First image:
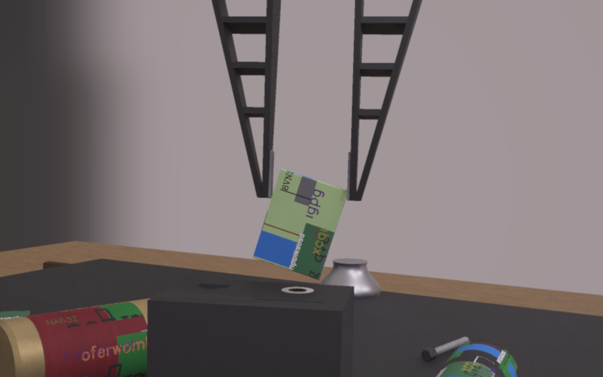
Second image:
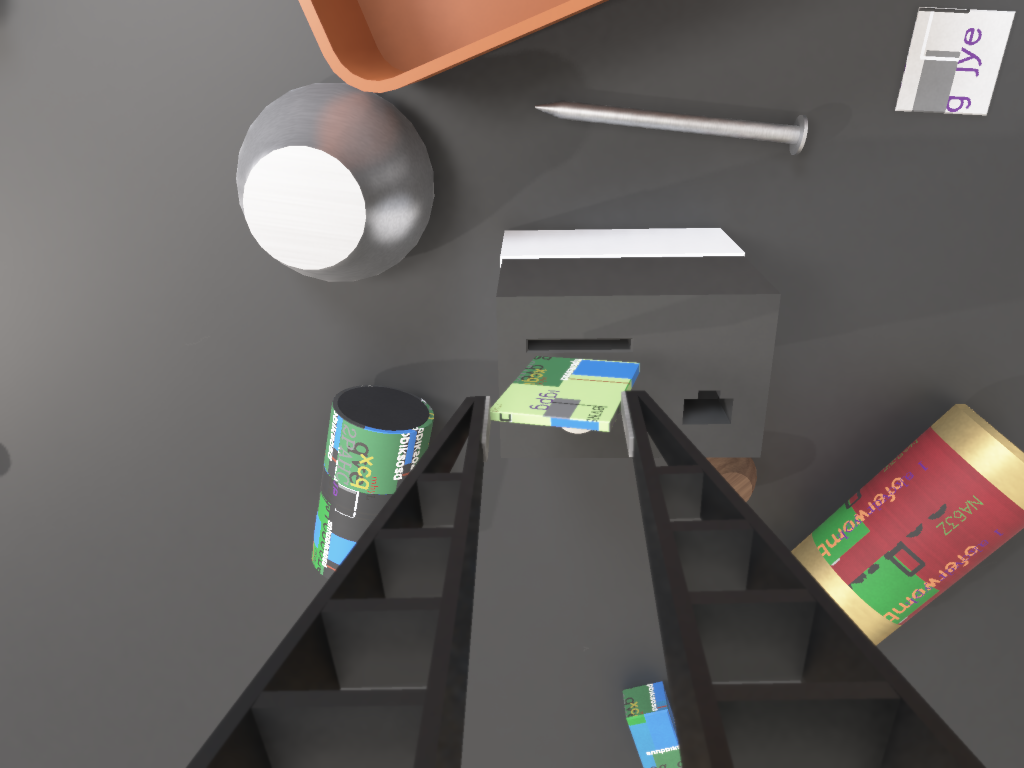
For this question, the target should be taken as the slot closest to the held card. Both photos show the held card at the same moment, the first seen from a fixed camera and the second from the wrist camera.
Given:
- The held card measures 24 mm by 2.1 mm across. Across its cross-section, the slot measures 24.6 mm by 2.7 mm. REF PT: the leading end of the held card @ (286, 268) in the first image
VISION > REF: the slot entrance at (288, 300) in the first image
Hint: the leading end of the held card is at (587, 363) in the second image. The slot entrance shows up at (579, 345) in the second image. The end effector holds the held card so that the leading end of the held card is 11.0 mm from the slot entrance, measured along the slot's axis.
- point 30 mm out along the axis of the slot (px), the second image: (586, 398)
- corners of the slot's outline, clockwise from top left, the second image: (528, 340), (631, 339), (630, 350), (528, 351)

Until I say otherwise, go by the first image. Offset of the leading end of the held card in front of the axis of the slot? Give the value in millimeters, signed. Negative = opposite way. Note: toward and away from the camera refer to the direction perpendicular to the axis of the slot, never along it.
0

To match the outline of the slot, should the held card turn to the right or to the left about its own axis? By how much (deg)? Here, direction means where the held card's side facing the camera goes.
2° left

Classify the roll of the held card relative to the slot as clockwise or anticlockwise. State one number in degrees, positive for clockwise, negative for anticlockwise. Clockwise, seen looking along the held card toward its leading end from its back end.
-2
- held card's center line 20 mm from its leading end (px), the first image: (303, 213)

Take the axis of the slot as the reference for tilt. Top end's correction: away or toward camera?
away

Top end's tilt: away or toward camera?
toward
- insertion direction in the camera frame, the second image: [0.03, -0.40, 0.91]
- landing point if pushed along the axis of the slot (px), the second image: (584, 346)
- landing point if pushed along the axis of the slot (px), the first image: (285, 299)
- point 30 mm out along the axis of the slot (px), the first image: (290, 212)
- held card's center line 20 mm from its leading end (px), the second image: (564, 397)
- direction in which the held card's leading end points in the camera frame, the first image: [-0.30, 0.94, 0.13]
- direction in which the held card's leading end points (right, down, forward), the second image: [0.32, -0.37, 0.87]

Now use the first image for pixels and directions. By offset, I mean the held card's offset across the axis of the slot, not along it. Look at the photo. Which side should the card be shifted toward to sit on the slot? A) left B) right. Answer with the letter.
B

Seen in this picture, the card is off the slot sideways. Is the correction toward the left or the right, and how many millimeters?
Toward the right, 1 mm

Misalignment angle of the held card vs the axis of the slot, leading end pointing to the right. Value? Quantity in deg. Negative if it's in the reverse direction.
-16

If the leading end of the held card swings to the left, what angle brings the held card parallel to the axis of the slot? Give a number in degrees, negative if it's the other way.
-16
